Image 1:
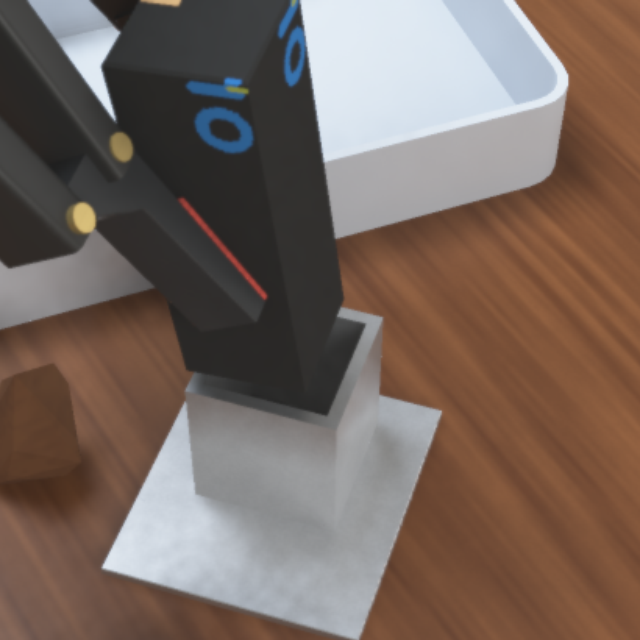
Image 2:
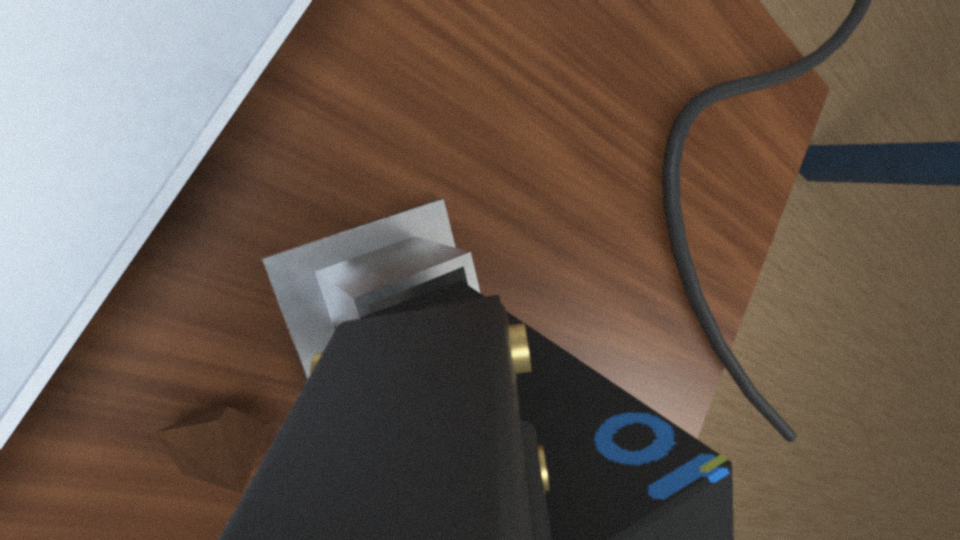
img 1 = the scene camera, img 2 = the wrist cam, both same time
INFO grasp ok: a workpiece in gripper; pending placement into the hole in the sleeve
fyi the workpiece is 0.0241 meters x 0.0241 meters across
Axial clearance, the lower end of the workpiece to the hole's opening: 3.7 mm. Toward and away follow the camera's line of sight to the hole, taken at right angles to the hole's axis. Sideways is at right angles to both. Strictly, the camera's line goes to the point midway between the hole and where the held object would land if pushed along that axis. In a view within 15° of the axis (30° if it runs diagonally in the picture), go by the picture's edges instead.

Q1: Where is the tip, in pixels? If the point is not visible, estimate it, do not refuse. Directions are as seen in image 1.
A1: [266, 336]
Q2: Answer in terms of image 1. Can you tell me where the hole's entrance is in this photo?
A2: [286, 353]
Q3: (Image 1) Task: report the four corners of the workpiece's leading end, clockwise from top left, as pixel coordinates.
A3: [231, 283], [340, 302], [303, 392], [190, 370]
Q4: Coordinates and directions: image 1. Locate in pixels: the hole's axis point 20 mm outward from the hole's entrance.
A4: [284, 281]
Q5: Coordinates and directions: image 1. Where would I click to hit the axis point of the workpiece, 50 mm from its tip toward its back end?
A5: [225, 141]
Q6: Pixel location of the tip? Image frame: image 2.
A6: [423, 344]
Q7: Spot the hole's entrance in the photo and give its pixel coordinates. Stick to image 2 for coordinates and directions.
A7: [431, 332]
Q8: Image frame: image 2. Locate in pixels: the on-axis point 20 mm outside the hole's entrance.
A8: [473, 358]
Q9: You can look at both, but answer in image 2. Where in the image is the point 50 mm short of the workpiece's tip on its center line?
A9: [540, 470]
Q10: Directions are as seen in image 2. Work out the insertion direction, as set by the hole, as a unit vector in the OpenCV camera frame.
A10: [-0.51, -0.17, 0.84]
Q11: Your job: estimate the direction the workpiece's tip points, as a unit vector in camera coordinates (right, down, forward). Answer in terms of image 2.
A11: [-0.44, -0.26, 0.86]
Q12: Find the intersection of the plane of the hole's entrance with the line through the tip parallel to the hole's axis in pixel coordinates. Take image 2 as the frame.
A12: [417, 339]
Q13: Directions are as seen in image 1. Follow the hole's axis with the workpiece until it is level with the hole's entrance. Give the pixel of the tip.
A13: [267, 349]
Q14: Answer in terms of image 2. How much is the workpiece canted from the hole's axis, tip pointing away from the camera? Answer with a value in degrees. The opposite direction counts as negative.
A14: +1
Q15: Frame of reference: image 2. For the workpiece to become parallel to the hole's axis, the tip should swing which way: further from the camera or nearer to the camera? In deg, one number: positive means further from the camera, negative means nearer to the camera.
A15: -1
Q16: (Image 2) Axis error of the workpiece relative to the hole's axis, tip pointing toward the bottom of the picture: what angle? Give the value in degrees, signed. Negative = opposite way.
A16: -7
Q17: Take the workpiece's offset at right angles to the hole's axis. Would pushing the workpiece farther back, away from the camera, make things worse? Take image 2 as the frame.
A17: No
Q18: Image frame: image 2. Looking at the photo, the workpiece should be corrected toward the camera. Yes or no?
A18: No
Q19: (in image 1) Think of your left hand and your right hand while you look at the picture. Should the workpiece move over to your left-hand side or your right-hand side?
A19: It should move over to the right-hand side.
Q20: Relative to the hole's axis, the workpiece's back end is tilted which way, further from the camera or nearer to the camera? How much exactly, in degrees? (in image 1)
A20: nearer, 1°
